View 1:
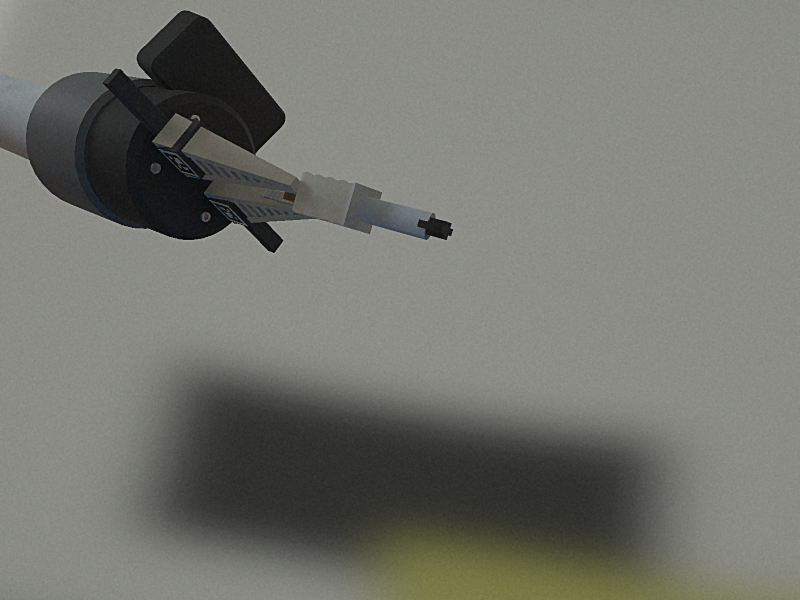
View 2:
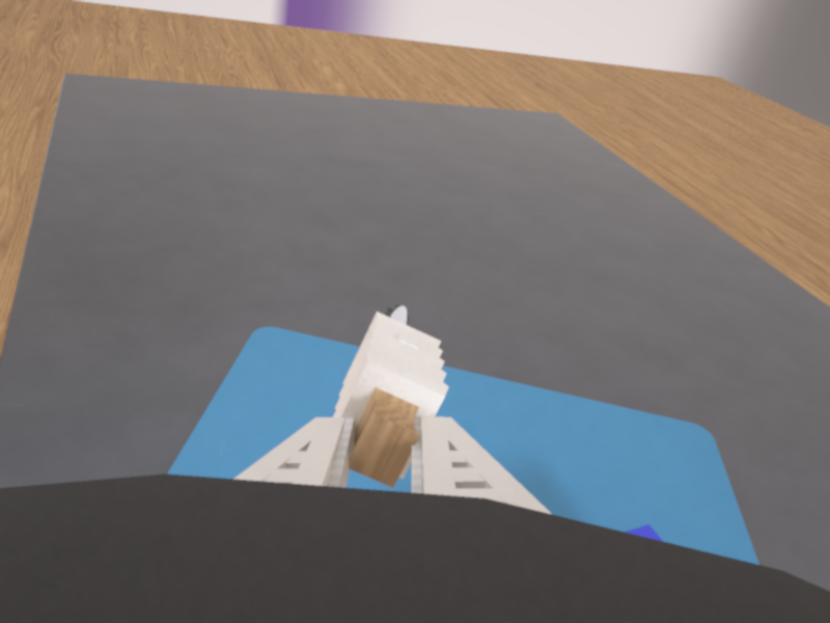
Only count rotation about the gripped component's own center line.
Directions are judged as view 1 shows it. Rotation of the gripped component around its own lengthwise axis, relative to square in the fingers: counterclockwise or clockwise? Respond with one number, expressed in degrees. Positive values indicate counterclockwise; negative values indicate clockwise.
25

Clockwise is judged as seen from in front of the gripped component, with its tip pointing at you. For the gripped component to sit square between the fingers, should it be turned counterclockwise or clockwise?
clockwise
